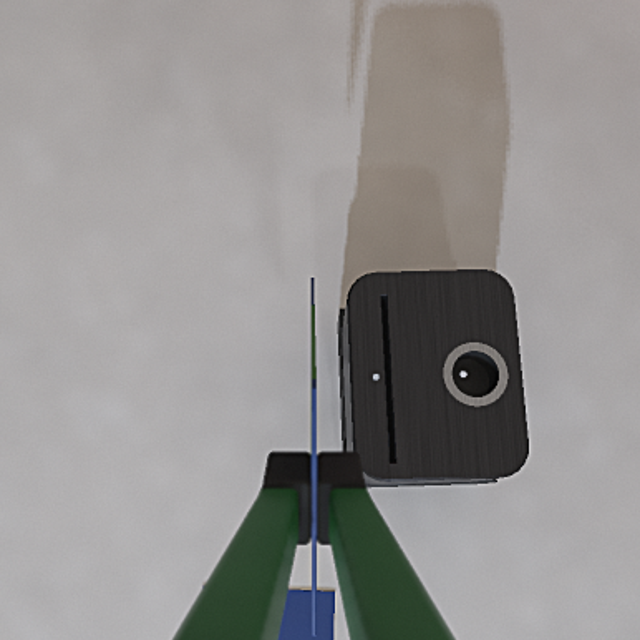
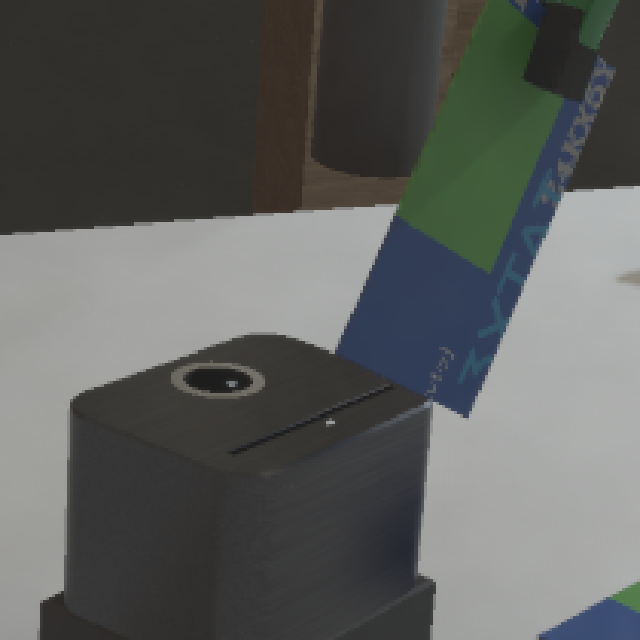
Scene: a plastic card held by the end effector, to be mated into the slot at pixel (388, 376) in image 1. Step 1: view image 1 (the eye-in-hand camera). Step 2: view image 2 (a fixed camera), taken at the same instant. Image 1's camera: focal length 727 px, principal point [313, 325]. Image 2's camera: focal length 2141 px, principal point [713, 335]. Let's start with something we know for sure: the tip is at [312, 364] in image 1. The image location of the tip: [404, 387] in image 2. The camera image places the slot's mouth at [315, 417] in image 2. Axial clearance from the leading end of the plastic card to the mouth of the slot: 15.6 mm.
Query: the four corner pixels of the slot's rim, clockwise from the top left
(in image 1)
[381, 296], [386, 296], [396, 461], [390, 461]
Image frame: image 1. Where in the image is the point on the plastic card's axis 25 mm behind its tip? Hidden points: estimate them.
[312, 395]
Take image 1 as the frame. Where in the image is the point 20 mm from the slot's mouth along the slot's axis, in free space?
[394, 365]
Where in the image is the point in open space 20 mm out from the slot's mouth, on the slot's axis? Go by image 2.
[322, 333]
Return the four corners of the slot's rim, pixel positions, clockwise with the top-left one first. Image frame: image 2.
[228, 451], [388, 384], [395, 386], [234, 454]
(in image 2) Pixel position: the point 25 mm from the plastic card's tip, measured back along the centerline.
[450, 279]
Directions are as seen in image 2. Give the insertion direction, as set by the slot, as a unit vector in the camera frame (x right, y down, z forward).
[-0.13, 0.93, 0.35]
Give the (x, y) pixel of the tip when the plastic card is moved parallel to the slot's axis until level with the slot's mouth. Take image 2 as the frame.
[398, 454]
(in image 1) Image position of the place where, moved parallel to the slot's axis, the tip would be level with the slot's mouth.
[312, 372]
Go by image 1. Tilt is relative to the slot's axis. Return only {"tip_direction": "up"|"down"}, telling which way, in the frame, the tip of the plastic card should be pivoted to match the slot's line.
{"tip_direction": "down"}
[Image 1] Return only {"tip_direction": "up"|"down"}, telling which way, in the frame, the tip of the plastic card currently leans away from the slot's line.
{"tip_direction": "up"}
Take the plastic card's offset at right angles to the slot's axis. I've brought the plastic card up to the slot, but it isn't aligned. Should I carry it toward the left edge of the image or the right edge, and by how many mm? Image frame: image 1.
The right edge, 24.7 mm
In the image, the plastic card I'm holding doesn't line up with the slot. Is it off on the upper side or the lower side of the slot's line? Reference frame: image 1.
upper
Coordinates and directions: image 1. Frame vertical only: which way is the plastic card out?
Toward the top
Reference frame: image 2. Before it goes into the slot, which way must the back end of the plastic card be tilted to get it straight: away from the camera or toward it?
The back end must be tilted 25° toward the camera.
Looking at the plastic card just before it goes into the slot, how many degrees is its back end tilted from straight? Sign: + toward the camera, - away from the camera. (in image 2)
-25°
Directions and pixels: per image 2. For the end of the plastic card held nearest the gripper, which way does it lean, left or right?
right
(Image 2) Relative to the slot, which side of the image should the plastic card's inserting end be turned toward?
Right
